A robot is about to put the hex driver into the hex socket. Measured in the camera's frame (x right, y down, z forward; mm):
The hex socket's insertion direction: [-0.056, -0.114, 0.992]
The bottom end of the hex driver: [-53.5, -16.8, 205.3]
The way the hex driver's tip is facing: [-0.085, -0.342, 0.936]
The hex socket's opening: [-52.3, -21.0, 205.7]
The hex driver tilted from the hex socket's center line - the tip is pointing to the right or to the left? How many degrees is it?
left, 2°

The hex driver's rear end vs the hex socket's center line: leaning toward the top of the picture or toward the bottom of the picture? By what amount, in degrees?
down, 13°

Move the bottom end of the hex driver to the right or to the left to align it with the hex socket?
right

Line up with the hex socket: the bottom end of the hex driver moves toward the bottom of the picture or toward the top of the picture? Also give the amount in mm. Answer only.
up, 4.1 mm
